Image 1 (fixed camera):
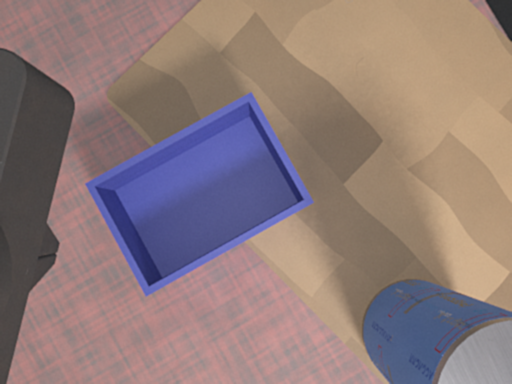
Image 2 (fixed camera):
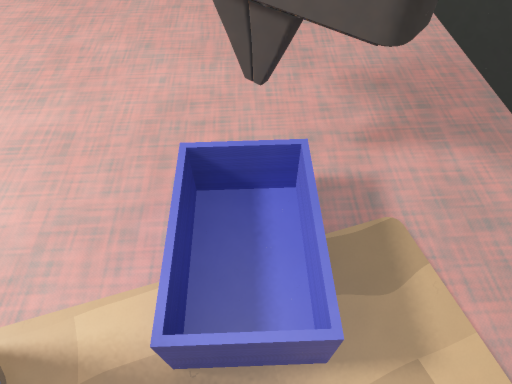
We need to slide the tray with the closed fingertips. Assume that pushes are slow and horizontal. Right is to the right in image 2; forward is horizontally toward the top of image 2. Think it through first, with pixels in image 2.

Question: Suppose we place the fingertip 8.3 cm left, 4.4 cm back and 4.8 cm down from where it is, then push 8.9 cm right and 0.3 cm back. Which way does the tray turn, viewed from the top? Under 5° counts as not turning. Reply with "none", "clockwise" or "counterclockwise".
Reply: Center of mass: (247, 247)
Path: (116, 196) to (267, 200)
Looking along the push, its line passes 3.2 cm left of the center of mass.
Pushing on the left turns it clockwise.
Answer: clockwise
